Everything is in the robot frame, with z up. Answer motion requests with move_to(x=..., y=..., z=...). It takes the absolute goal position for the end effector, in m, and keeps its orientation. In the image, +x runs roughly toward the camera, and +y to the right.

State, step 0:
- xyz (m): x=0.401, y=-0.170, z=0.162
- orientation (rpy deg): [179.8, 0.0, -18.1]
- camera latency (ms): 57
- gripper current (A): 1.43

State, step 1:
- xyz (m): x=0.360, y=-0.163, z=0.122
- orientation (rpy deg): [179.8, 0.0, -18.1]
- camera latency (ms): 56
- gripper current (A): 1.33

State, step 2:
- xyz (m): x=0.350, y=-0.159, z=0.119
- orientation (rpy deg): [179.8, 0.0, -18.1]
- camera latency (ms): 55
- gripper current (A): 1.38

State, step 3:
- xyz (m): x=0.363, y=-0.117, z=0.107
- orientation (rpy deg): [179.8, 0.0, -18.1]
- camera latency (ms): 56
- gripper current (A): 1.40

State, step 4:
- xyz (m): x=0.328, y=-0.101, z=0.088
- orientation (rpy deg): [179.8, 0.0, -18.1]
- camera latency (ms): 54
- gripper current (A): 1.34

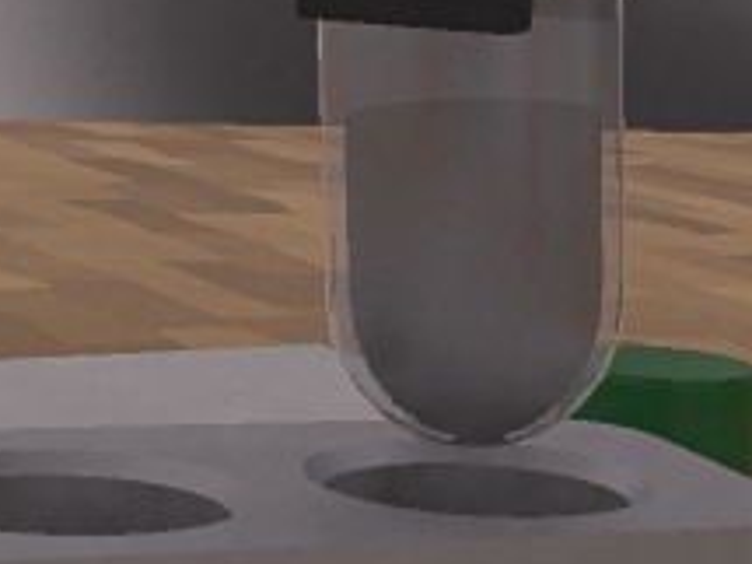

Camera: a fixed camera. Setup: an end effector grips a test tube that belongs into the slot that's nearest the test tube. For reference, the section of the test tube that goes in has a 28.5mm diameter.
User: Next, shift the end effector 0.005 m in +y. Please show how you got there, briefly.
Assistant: Now at x=0.328, y=-0.101, z=0.088
Move by x=0.000, y=0.005, z=0.000
x: 0.328 + 0.000 = 0.328
y: -0.101 + 0.005 = -0.096
z: 0.088 + 0.000 = 0.088
So: move_to(x=0.328, y=-0.096, z=0.088)
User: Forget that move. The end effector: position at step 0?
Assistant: x=0.401, y=-0.170, z=0.162
